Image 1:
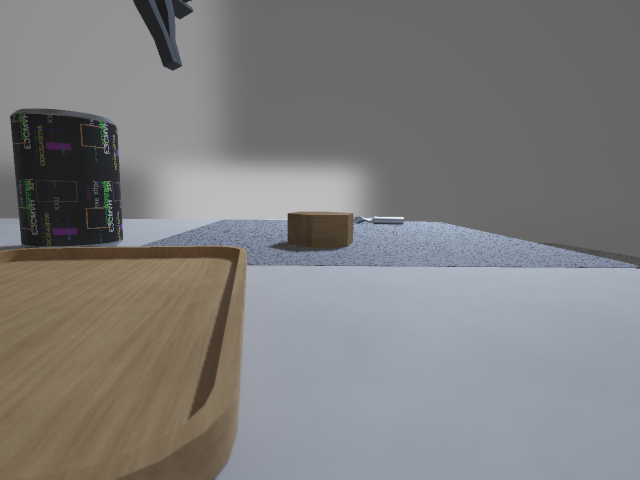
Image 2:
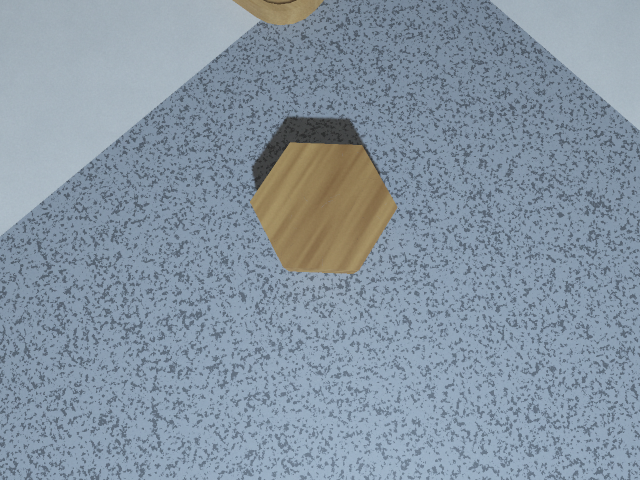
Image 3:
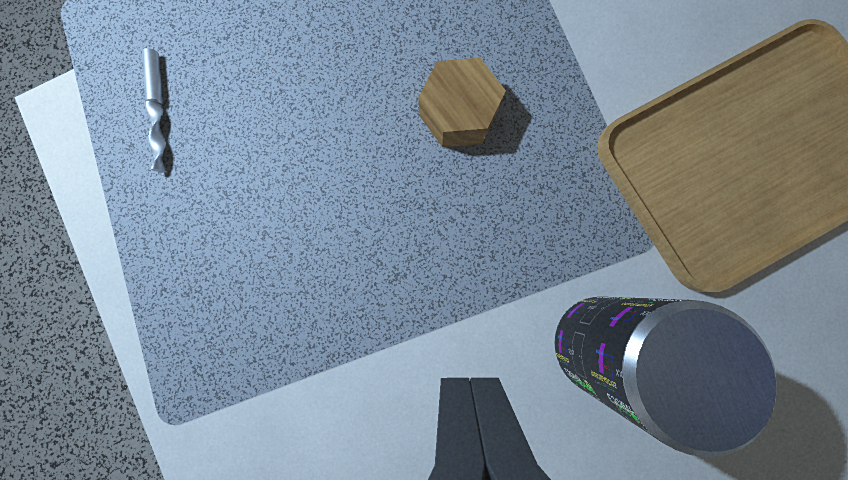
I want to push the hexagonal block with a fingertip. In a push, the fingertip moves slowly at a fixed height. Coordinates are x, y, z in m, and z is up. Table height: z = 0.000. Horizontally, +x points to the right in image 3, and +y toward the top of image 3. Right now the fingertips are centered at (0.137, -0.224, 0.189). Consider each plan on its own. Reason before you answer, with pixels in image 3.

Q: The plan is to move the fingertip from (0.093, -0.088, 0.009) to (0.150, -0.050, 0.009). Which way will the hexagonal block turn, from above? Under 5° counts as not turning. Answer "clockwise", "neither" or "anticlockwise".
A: Center of mass: (460, 103)
Path: (391, 161) to (460, 116)
Looking along the push, its line passes 0.006 m right of the center of mass.
Pushing on the right turns it counterclockwise.
Answer: anticlockwise

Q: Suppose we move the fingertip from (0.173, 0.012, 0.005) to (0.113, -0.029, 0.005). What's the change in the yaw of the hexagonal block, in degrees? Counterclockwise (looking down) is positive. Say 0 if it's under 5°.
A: Center of mass: (460, 103)
Path: (485, 51) to (416, 96)
Looking along the push, its line passes 0.031 m right of the center of mass.
Pushing on the right turns it counterclockwise.
Answer: 60

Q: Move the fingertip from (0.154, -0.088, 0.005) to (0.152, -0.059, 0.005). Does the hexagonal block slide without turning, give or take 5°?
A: Center of mass: (460, 103)
Path: (465, 161) to (462, 128)
Looking along the push, its line passes 0.001 m right of the center of mass.
That leaves almost no lever to turn it.
Answer: Yes.
